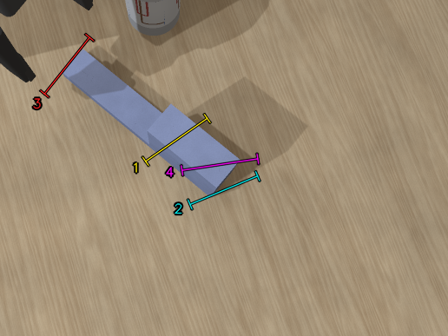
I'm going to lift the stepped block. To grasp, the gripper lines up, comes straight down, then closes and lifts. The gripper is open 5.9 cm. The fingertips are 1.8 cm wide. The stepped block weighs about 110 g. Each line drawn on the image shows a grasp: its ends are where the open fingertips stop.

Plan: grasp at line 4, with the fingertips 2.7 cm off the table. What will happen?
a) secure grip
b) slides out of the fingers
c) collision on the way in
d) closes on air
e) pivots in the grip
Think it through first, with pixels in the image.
Open fingertips: (182, 170) and (257, 158)
Way in: a finger hits the stepped block at (179, 150).
Answer: c
